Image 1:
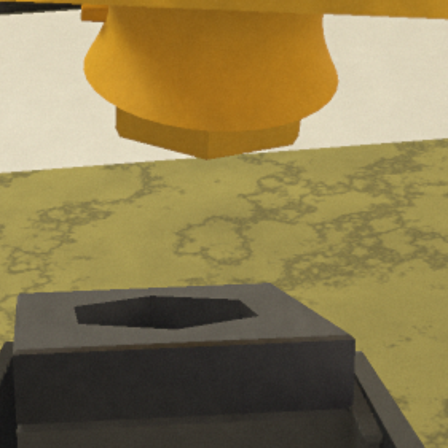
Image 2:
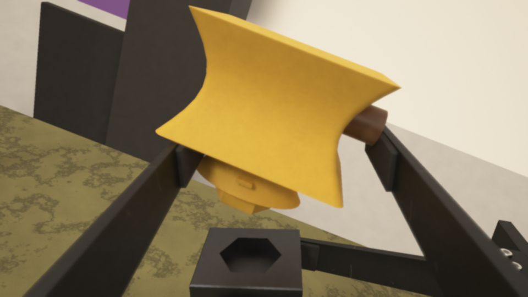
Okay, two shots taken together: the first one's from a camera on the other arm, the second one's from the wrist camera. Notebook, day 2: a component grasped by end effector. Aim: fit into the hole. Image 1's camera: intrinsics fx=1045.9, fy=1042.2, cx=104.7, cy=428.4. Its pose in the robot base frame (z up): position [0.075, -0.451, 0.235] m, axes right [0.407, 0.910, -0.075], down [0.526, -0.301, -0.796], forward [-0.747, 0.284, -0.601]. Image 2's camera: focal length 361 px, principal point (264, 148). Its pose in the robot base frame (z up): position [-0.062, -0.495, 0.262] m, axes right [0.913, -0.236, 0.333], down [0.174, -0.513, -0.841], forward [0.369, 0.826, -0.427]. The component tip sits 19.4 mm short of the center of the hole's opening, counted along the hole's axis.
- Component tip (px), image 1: (204, 123)
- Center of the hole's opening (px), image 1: (162, 311)
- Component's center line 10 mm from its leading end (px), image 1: (213, 26)
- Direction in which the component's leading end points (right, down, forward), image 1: [-0.03, 0.81, 0.59]
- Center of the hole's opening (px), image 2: (250, 254)
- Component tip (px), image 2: (242, 197)
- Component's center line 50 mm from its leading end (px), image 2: (296, 54)
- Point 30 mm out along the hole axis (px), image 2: (247, 175)
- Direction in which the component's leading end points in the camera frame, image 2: [-0.34, 0.88, 0.33]
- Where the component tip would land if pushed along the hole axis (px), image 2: (244, 244)
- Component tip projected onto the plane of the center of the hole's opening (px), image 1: (205, 304)

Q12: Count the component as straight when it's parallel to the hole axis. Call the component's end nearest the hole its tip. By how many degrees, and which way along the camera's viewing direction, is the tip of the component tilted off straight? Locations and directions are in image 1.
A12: 20° away from the camera

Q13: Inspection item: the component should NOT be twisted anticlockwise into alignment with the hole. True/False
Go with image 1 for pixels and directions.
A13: False

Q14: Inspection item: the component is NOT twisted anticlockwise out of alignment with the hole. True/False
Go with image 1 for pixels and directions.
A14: True

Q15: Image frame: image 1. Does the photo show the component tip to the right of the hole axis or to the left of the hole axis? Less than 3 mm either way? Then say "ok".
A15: Right

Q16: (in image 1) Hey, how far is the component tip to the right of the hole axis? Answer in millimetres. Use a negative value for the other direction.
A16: 4.7

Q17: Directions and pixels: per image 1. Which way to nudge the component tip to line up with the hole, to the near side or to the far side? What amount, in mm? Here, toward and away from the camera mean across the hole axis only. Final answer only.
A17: Near side, 3.5 mm

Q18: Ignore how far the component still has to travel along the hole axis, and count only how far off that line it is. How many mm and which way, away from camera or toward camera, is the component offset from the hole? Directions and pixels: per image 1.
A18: 3.5 mm away from the camera.

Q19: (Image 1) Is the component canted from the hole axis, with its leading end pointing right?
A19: No

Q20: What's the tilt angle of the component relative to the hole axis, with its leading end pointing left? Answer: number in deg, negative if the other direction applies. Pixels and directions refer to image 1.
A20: 5
